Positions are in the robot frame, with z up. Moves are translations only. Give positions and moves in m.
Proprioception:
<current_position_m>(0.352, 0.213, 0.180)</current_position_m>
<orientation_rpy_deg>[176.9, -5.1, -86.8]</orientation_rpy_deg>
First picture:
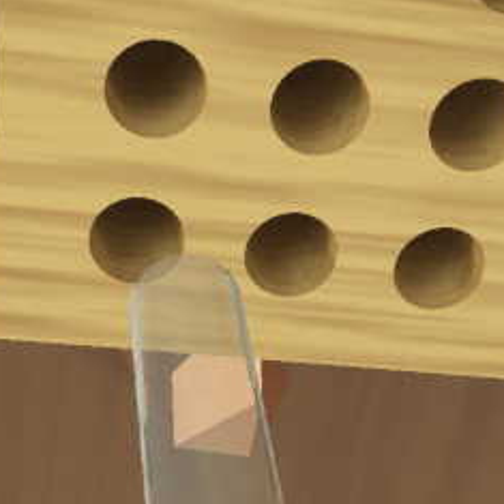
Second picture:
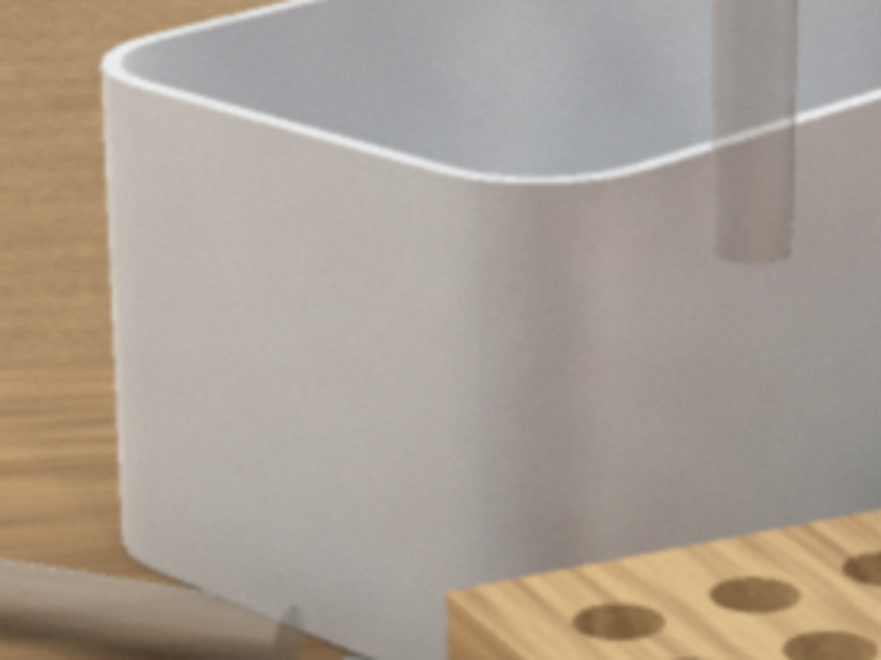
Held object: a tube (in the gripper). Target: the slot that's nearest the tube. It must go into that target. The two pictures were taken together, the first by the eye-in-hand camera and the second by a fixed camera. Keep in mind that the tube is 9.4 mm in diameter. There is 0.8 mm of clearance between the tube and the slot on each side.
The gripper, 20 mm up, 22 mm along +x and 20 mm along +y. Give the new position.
(0.374, 0.233, 0.200)
